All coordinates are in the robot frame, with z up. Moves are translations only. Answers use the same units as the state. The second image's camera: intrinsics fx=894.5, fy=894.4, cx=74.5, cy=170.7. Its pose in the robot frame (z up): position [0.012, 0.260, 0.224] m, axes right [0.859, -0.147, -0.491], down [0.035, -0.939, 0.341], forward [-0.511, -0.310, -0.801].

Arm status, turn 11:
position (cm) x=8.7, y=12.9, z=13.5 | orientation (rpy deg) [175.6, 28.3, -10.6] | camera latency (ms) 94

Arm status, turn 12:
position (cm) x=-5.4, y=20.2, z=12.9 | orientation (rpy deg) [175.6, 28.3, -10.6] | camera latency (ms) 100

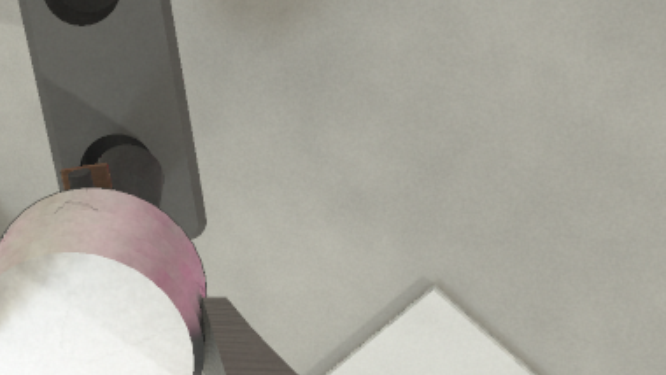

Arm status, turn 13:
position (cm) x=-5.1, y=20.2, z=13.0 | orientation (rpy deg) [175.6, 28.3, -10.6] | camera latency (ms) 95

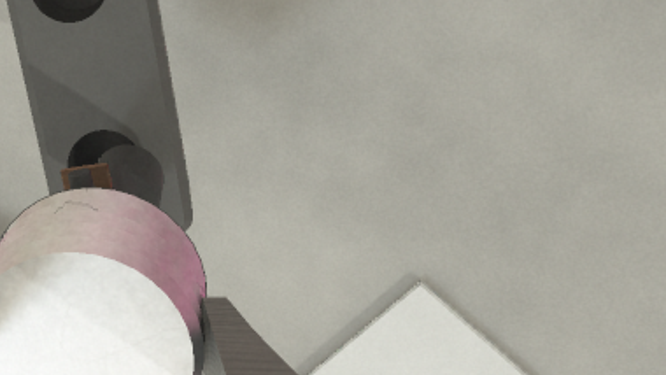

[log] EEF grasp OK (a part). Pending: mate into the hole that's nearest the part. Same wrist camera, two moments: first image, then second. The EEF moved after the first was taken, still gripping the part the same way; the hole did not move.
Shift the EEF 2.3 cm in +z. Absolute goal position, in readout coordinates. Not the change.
x=-5.1, y=20.2, z=15.3

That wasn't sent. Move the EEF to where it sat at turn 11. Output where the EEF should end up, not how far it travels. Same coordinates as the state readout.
x=8.7, y=12.9, z=13.5
